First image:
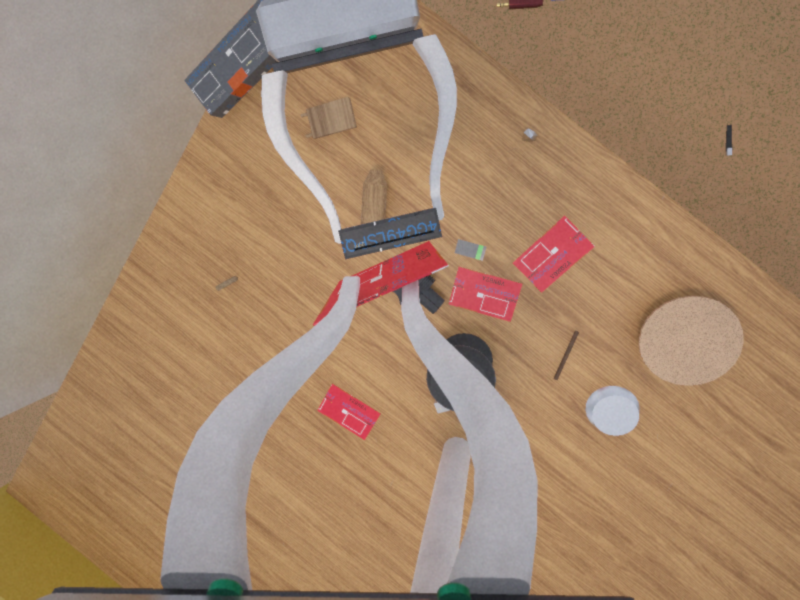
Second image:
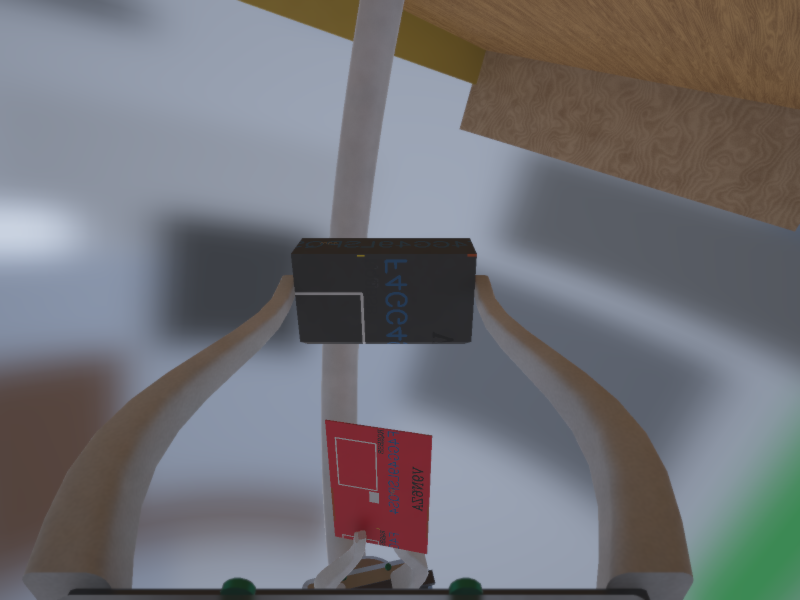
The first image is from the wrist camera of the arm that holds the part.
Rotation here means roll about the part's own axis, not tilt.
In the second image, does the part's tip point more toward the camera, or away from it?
Toward

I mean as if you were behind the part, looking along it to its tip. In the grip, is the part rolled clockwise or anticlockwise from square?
Anticlockwise

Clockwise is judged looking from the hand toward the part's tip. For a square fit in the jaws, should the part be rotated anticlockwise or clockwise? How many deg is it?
Clockwise, 26 degrees

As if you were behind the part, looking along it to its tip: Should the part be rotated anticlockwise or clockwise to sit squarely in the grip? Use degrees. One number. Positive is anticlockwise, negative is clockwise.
-26
